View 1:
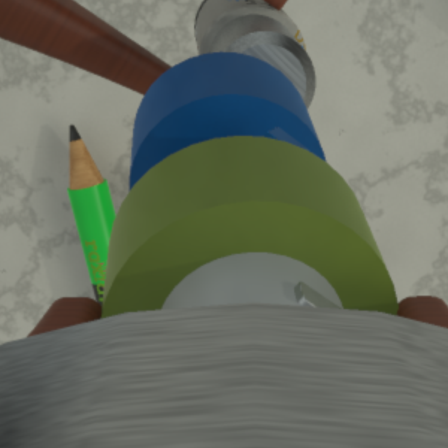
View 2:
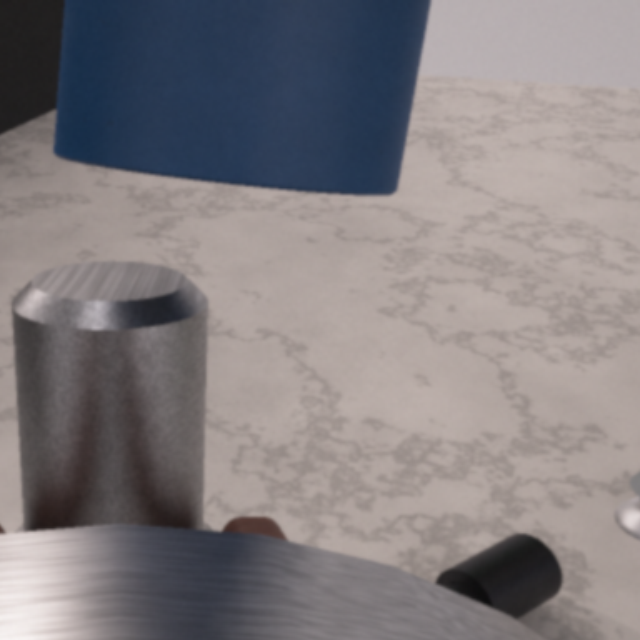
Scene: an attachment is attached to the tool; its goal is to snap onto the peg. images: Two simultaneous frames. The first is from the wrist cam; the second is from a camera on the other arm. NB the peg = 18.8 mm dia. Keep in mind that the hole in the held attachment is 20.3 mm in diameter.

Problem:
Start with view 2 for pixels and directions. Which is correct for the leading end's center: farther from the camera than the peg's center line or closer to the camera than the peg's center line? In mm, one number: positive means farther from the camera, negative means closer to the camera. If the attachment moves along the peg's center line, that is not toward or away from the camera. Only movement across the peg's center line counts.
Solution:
-2.5
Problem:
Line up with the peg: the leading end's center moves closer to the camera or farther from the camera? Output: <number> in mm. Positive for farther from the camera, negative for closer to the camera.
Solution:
2.5
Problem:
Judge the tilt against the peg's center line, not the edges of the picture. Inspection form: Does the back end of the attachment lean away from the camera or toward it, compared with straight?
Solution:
The back end leans 6° away from the camera.
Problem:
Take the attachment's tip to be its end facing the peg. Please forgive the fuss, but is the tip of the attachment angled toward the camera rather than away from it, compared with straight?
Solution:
Yes
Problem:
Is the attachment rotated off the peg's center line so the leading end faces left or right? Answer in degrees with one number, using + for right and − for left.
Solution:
-6
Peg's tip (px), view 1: (265, 85)
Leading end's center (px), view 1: (222, 137)
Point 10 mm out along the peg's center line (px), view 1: (270, 97)
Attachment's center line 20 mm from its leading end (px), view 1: (229, 188)
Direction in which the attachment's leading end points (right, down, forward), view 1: [-0.09, -0.46, 0.88]
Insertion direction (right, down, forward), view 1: [-0.08, -0.33, 0.94]
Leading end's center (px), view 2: (223, 173)
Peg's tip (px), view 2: (109, 279)
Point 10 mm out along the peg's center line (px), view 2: (108, 172)
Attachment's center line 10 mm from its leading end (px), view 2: (238, 53)
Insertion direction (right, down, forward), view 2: [0.01, 0.92, 0.39]
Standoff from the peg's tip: 10.3 mm
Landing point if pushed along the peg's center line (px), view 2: (219, 286)
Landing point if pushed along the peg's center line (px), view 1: (219, 122)
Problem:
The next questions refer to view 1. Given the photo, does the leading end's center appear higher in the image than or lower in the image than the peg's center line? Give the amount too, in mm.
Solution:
6.7 mm lower
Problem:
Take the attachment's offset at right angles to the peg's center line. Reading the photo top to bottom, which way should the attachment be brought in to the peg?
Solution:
Toward the top
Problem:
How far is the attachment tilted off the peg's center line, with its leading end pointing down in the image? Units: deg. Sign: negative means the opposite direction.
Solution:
-8
